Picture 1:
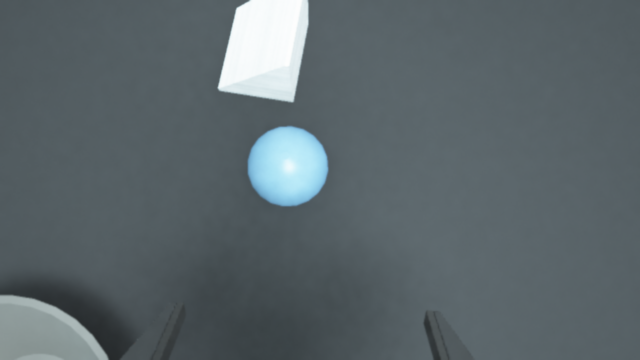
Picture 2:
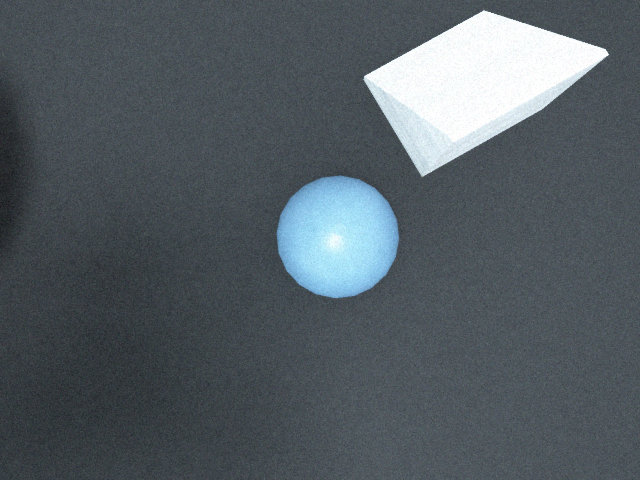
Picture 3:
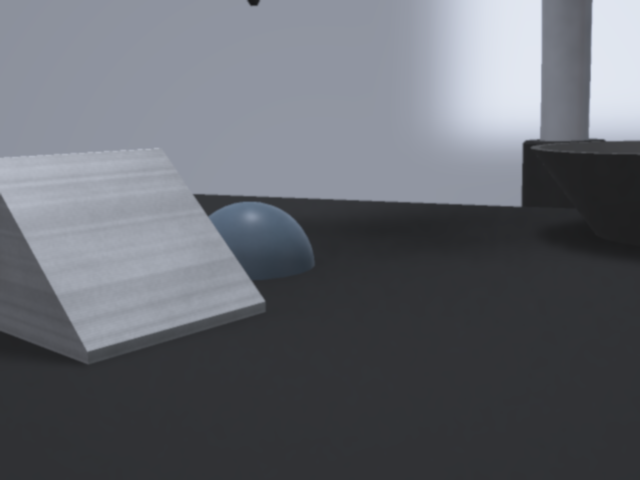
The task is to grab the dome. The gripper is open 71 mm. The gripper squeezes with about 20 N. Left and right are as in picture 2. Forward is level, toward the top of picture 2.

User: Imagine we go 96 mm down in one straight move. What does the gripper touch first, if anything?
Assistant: Nothing
